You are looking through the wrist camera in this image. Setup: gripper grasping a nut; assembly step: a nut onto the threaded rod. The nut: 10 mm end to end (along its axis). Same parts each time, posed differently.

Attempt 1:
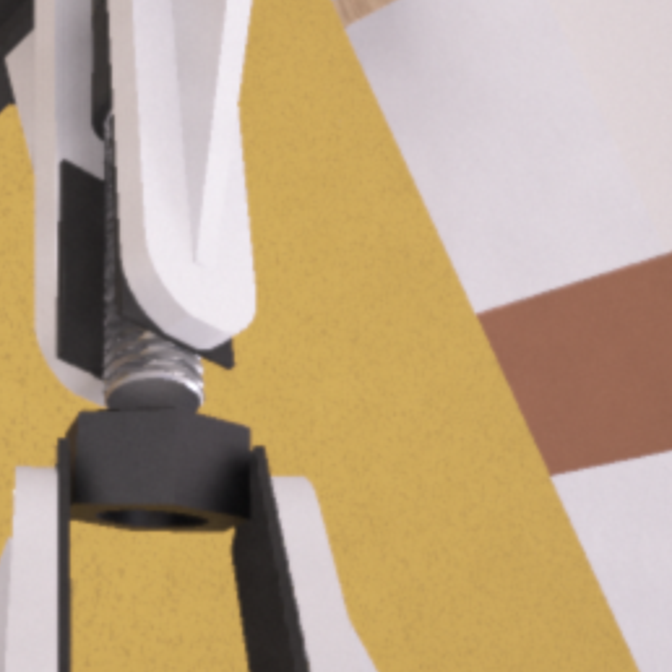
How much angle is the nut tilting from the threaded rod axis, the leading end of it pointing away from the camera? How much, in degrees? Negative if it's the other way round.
-17

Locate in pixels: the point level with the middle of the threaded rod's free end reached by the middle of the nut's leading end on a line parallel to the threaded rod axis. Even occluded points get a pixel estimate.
[154, 402]

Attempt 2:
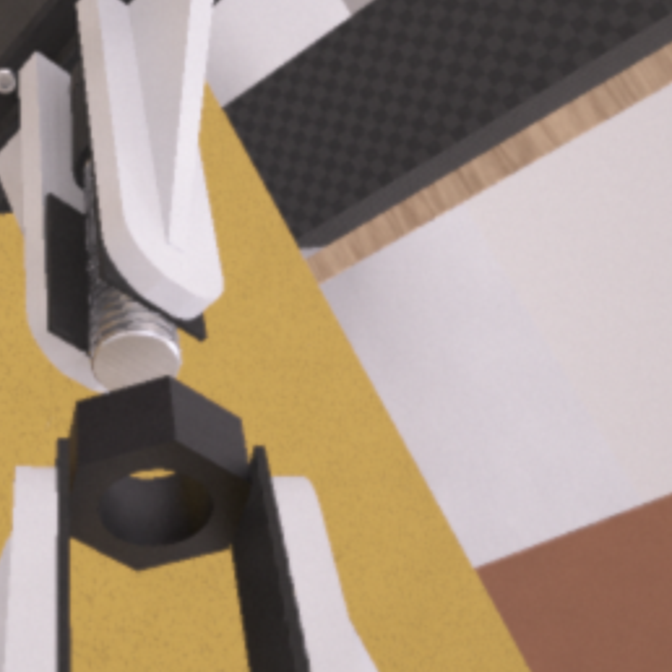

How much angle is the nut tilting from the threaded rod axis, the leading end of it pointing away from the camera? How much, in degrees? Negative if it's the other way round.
0

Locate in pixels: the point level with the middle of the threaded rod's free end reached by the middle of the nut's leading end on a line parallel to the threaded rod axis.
[142, 354]

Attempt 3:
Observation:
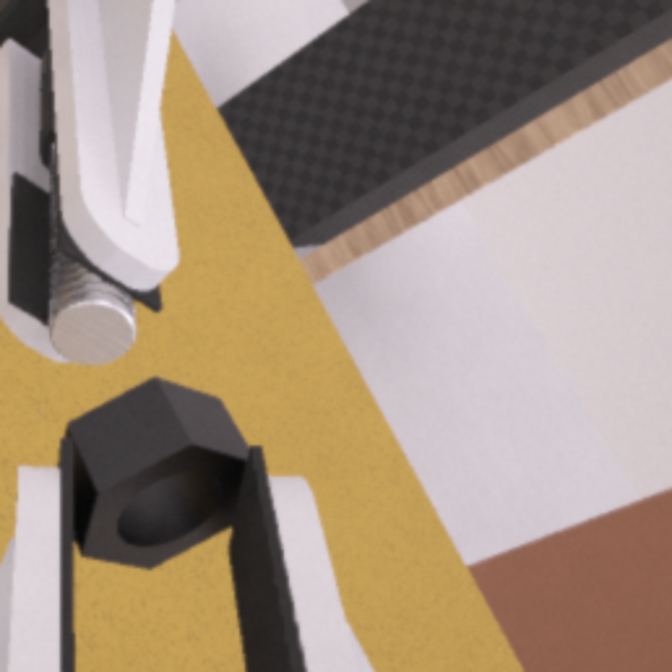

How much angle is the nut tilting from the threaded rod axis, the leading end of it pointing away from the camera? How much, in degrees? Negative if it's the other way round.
-6

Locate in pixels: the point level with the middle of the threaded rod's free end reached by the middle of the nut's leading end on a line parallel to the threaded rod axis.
[126, 318]

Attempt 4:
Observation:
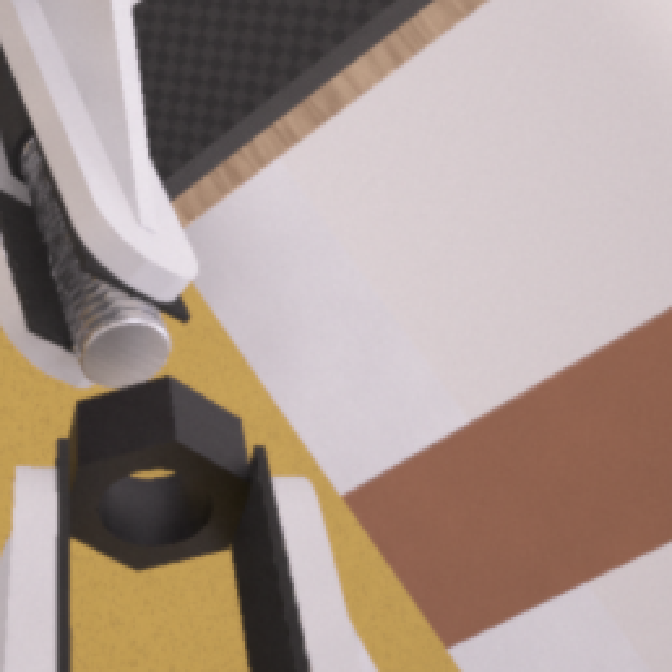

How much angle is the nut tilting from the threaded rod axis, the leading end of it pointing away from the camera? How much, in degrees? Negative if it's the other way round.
4

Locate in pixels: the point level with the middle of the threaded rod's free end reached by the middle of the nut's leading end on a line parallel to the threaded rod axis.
[126, 373]

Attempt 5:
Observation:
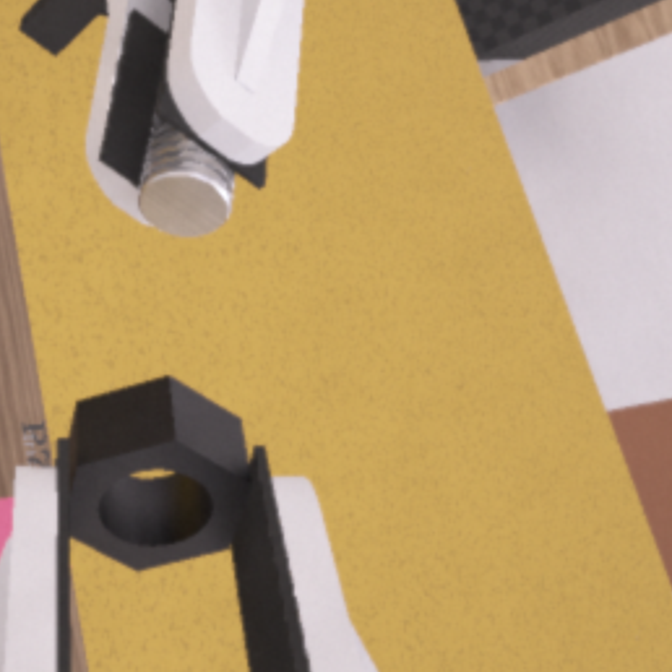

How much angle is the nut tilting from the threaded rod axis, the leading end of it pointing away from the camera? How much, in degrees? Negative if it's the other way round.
12

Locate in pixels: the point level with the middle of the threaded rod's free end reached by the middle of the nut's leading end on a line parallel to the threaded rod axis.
[175, 272]

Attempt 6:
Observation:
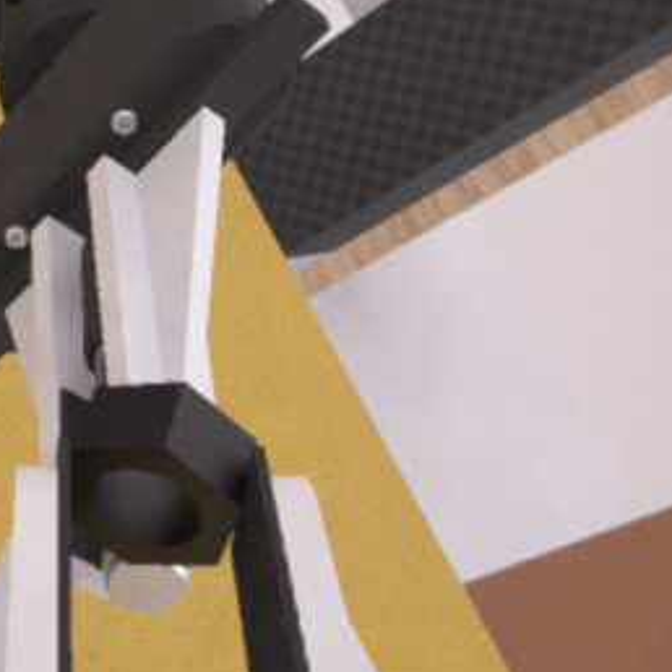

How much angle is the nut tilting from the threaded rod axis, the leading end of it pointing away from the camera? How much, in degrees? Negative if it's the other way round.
0

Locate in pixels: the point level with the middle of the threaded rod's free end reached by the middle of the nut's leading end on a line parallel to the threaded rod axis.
[164, 421]

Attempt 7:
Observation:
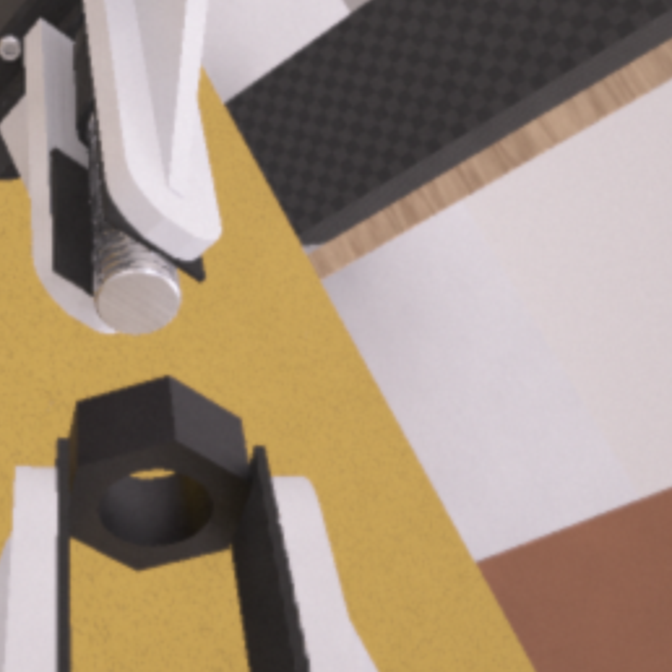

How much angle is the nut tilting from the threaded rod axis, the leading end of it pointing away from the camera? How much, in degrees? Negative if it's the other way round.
0

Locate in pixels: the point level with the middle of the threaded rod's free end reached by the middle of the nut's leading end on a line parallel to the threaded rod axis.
[137, 303]

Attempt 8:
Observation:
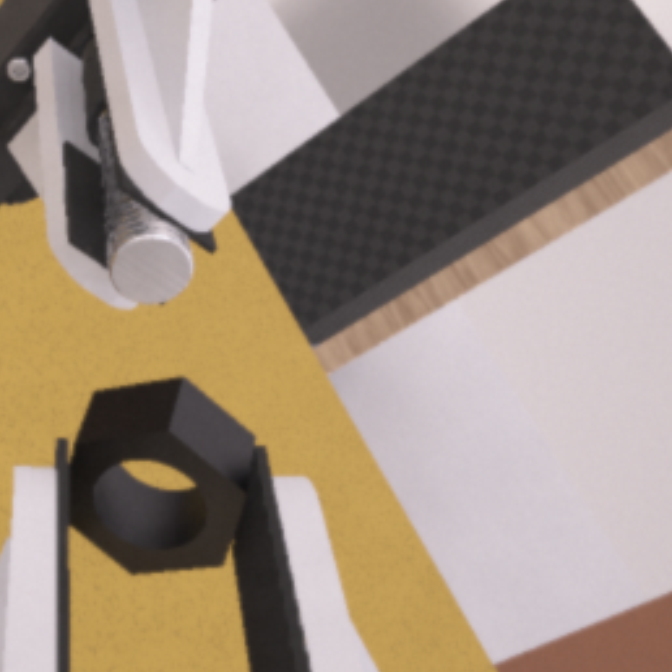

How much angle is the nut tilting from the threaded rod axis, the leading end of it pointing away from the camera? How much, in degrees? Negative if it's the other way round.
4

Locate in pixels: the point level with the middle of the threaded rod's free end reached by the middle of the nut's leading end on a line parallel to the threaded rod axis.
[146, 302]
